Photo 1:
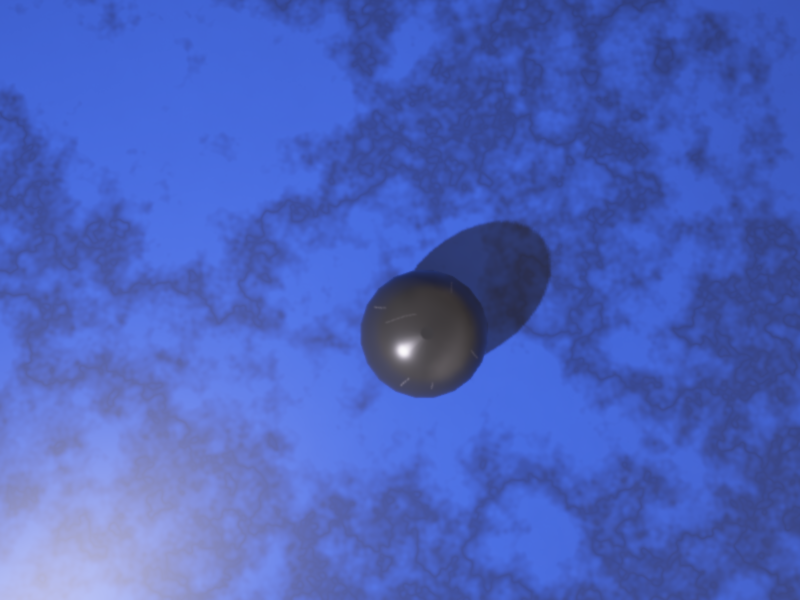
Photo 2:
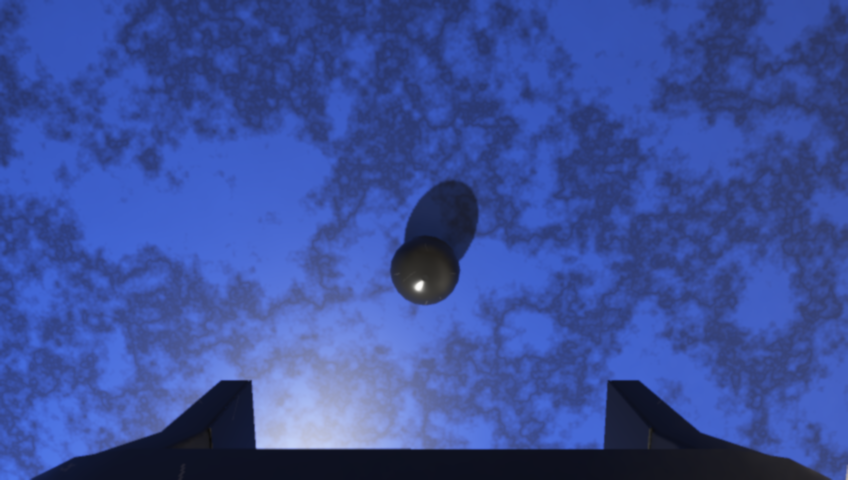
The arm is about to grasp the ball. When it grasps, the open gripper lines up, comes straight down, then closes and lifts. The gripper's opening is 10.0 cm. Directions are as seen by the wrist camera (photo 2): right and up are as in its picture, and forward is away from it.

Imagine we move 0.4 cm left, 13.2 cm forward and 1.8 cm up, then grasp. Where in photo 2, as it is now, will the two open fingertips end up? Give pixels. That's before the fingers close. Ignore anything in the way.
[333, 296] and [505, 295]

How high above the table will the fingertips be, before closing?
2.5 cm

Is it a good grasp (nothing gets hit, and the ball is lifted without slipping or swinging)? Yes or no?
Yes

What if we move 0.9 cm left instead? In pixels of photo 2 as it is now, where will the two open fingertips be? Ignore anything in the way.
[223, 416] and [573, 416]

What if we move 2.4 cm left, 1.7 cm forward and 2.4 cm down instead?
[200, 468] and [509, 469]

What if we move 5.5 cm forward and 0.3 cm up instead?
[305, 356] and [550, 356]

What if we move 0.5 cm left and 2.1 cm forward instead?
[264, 392] and [566, 392]

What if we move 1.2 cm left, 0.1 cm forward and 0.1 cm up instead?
[215, 411] and [563, 411]

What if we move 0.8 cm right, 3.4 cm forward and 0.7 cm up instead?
[312, 360] and [589, 359]

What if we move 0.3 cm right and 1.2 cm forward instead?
[277, 401] and [597, 401]

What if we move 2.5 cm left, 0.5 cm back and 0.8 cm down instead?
[155, 452] and [521, 452]
